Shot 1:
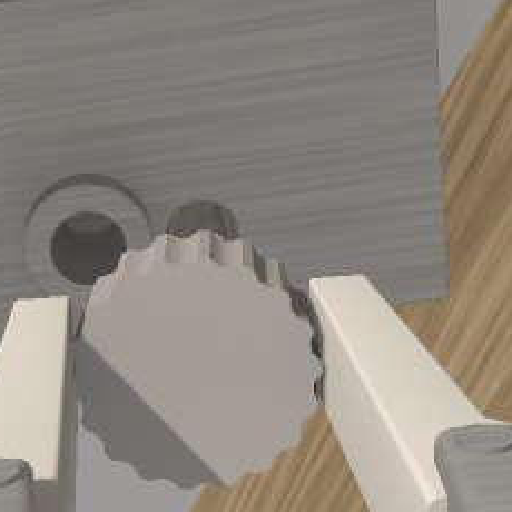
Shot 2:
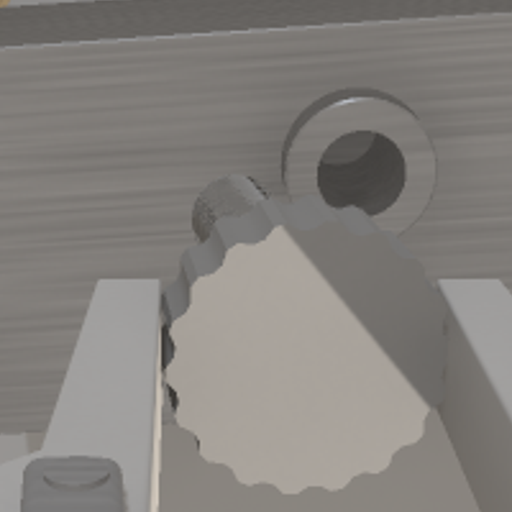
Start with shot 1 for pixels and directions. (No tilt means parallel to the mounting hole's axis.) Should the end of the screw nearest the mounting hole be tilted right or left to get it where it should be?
left

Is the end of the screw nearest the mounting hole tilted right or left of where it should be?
right

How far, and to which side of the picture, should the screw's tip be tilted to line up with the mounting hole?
6° to the left

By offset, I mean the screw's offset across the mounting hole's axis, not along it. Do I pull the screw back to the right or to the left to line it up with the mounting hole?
left

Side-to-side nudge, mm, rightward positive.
-18.5 mm

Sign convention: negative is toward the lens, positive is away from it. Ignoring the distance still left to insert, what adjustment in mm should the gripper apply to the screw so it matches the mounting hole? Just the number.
2.1

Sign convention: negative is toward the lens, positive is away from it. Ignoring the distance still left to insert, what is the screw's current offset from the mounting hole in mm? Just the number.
-2.1

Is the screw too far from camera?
No
